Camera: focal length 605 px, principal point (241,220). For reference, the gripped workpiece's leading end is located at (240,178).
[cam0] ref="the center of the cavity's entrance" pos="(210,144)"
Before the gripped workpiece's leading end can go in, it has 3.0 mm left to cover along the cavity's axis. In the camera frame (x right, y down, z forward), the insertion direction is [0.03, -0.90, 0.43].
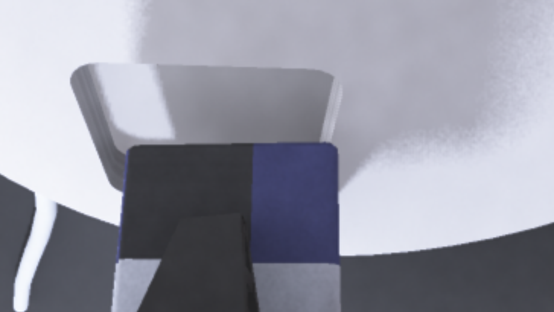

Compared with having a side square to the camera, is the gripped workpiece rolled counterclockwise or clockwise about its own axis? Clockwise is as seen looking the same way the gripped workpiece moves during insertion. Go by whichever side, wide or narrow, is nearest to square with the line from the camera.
counterclockwise
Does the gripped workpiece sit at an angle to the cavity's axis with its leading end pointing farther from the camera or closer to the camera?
closer
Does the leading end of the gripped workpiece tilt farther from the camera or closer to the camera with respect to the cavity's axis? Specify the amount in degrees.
9.2° closer
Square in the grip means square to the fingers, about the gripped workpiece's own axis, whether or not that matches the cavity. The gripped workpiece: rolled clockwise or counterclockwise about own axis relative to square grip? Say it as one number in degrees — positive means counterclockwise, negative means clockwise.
-6.3
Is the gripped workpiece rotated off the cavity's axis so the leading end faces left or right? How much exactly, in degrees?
0.6° left
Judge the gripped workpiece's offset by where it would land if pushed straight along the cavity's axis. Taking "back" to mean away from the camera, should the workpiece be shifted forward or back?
forward
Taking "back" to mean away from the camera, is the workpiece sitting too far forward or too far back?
too far back
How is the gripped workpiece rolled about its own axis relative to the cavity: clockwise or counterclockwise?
counterclockwise
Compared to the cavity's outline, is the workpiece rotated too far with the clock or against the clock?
against
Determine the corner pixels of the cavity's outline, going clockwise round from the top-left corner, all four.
(61,61), (348,70), (315,202), (114,195)
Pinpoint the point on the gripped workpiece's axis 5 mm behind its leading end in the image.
(240,204)
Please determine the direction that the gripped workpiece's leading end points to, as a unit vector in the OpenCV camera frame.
[0.03, -0.96, 0.28]
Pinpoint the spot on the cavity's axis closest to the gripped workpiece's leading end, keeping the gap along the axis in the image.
(209,158)
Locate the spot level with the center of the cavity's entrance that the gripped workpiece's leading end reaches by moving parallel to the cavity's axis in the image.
(241,164)
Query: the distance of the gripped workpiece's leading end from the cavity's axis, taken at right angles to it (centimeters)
0.88
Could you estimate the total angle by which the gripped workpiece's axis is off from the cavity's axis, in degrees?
9.3
